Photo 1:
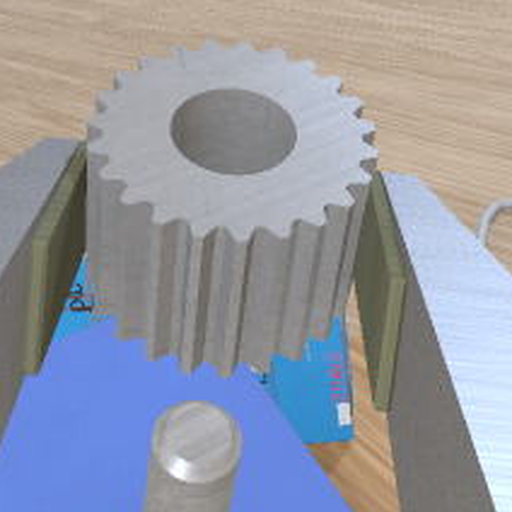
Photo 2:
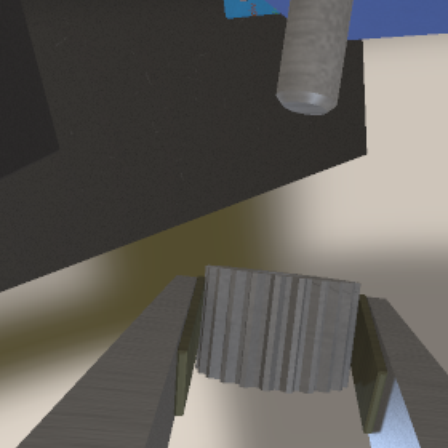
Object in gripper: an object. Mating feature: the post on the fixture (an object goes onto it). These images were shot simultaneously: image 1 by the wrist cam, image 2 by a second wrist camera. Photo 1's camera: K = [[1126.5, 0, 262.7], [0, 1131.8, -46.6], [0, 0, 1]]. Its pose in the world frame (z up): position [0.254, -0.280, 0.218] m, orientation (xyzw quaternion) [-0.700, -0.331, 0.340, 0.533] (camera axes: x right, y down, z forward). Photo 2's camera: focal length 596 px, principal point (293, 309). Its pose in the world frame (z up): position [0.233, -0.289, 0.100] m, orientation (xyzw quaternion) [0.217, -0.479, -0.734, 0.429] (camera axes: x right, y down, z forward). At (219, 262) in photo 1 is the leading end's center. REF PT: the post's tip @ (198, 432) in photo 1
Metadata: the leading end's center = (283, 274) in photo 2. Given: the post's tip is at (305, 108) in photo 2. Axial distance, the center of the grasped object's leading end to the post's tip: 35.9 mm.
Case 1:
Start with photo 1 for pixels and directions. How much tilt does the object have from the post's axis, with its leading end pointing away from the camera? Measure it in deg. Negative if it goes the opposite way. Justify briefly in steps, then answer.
If it were straight, the object would be seen about 42° from end-on
It's seen about 42° from end-on
Its tail end leans 42 - 42 = 0°
Answer: 0
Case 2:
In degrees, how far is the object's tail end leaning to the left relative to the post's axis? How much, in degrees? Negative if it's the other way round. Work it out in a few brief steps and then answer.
Leading end at (219, 262)
20 mm back along its center line: (231, 146)
If it were straight, that would be at (237, 146)
The difference has a component of 5.9 px to the left
At about 8.44 px/mm, that's 5.9 / 8.44 = 0.7 mm
Its tail end leans asin(0.7 / 20) = 2° that way, so its leading end points to the right
Answer: +2
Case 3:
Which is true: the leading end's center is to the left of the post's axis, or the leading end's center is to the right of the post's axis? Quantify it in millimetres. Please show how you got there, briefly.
Leading end at (219, 262), post at (198, 432)
Gap along the axis ≈ 35.9 mm
Pushed straight on, it lands at (193, 431)
Its miss has a component of 5.5 px to the left
Scale that way ≈ 6.87 px/mm
Offset = 5.5 / 6.87 = 0.8 mm
Answer: left, 0.8 mm
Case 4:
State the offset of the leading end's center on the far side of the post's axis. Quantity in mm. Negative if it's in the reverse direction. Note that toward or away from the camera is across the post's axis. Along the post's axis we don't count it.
0.0
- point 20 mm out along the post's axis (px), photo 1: (212, 343)
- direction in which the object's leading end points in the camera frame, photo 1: [-0.09, 0.83, 0.55]
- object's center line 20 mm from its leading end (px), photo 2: (273, 363)
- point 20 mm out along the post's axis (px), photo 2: (291, 201)
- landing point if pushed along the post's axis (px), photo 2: (308, 109)
